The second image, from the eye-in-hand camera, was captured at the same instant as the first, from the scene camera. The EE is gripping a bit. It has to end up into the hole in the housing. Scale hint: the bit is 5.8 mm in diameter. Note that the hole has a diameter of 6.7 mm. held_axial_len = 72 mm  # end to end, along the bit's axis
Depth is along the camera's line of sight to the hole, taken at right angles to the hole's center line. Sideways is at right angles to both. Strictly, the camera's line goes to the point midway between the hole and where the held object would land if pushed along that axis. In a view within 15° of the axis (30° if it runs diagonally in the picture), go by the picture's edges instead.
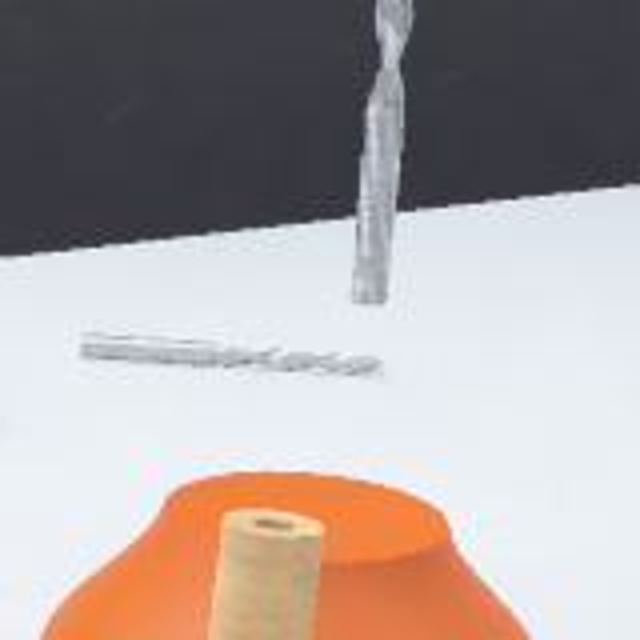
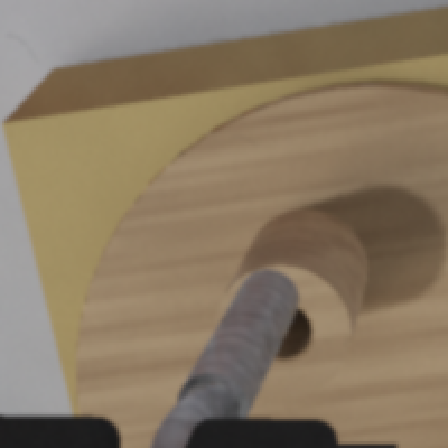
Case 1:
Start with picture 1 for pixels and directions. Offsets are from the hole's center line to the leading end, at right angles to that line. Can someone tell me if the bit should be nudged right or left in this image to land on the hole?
It should be nudged left.
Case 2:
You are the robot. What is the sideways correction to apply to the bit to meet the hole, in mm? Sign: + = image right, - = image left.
-11 mm
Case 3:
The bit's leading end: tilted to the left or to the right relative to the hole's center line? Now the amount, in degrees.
right, 2 degrees
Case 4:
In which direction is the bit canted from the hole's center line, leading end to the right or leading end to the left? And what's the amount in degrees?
right, 2 degrees
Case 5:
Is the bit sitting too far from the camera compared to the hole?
Yes
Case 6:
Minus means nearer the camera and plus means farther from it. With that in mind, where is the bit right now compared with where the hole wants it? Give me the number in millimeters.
+10 mm
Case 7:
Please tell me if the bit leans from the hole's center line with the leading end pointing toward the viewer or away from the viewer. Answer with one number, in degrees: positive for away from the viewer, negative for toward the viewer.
0
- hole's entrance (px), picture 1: [273, 523]
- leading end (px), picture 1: [368, 303]
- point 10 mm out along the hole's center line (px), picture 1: [280, 462]
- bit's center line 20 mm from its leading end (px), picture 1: [379, 178]
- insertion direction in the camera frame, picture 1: [-0.07, 0.96, 0.27]
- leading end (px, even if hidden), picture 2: [270, 296]
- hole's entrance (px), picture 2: [283, 331]
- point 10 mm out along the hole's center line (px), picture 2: [273, 357]
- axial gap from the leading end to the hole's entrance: 35 mm
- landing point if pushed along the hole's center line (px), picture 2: [305, 214]
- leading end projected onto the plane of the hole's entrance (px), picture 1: [341, 516]
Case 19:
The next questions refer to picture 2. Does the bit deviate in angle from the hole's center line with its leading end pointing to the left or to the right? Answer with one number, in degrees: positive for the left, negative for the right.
-1
